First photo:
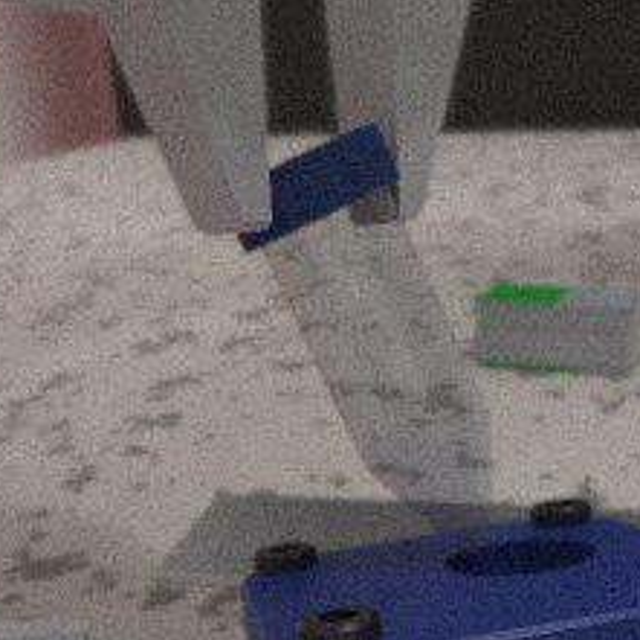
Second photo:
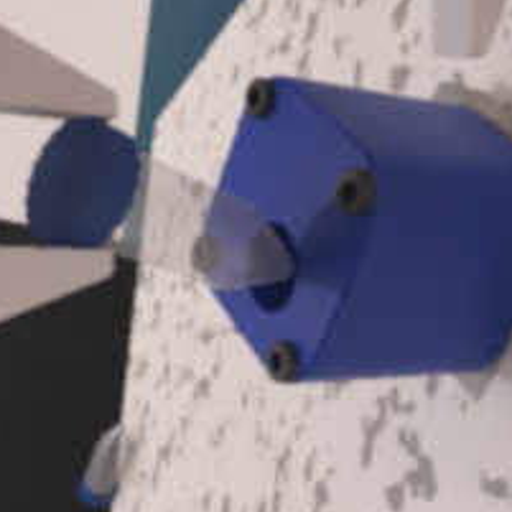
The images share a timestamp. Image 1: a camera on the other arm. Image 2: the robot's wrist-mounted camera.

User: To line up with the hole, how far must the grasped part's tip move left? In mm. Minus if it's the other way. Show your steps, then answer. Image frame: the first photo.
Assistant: Tip at [477, 546], hole at [518, 556]
Gap along the axis ≈ 0.7 mm
Pushed straight in, it lands at [477, 552]
Its miss has a component of 40.1 px left
Scale that way ≈ 10.27 px/mm
Offset = 40.1 / 10.27 = 3.9 mm
=> -3.9
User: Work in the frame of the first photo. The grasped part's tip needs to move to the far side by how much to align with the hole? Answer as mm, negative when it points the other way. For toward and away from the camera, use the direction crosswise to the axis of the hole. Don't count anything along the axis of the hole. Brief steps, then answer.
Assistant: The first photo: tip at [477, 546], hole at [518, 556]
The second photo: tip at [286, 268], hole at [271, 267]
Let g be the gap along the axis, d the offset away from the first photo's camera, and s the offset to the right in the first photo
s ≈ -3.9 mm
In the first photo it looks 1.4 mm out along the axis: 0.97 g + 0.22 d = 1.4
In the second photo it looks 0.1 mm across the axis (down is positive): 0.77 d + 0.63 s = 0.1
Solving: g = 0.7 mm, d = 3.3 mm
=> -3.3
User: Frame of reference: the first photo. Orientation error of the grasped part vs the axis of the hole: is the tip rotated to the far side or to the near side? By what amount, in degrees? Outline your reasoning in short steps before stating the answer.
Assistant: If it were straight, the grasped part would be seen about 78° from end-on
It's seen about 73° from end-on
Its rear end leans 78 - 73 = 5° to the near side, so its tip points to the far side
=> Far side, 5 degrees
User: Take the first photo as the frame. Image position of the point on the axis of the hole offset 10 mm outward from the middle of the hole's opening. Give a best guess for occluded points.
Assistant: [506, 454]
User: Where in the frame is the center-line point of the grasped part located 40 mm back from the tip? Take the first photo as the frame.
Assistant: [304, 177]
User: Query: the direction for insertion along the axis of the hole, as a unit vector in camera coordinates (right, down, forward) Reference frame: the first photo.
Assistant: [0.13, 0.99, 0.09]
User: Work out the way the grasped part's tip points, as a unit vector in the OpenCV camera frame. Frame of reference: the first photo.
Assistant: [0.43, 0.89, 0.13]
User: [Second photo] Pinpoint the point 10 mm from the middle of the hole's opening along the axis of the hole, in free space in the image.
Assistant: [217, 266]
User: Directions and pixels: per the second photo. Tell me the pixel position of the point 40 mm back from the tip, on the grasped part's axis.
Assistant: [72, 180]
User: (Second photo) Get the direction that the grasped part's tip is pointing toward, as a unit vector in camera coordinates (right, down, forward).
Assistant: [0.67, 0.28, 0.69]
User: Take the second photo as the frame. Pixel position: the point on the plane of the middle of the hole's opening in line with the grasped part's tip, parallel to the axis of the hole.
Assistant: [289, 268]
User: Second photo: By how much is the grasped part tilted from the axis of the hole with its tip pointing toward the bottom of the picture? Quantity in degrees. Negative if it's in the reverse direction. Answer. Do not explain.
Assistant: 15
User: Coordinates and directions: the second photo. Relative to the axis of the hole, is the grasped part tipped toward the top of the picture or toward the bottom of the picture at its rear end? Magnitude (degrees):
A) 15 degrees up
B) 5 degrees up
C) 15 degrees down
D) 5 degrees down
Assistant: A
